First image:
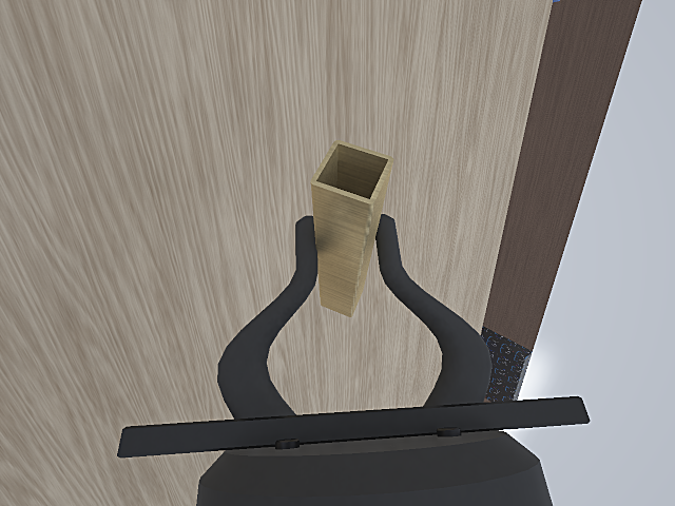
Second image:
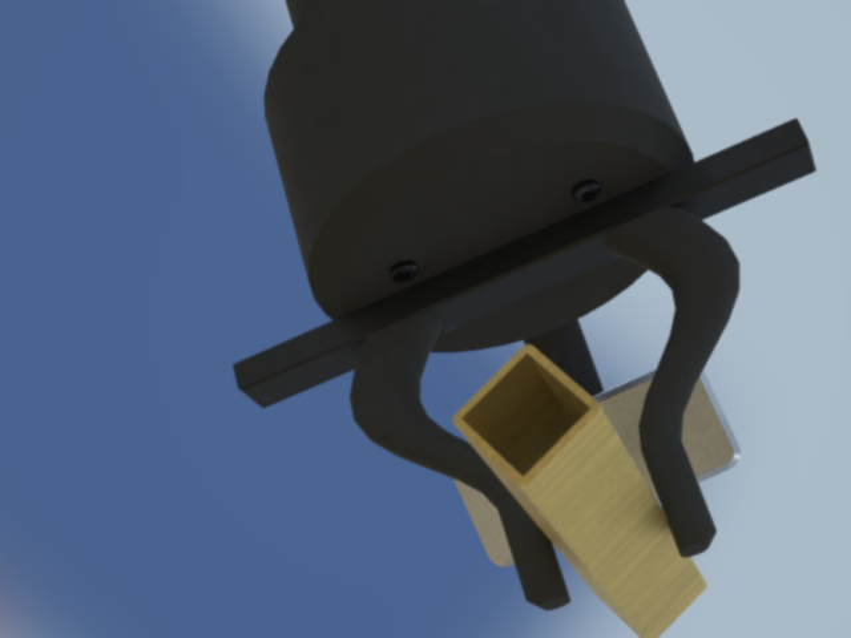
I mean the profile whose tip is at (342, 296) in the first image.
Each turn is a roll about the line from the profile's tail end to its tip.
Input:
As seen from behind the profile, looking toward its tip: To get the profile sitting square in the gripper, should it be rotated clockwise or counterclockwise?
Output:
counterclockwise

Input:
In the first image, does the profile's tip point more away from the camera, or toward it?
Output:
away

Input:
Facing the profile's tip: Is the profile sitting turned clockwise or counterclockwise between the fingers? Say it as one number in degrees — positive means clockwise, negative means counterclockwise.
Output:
-26.4

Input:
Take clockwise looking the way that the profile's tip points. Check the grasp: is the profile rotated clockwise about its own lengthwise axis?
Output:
yes
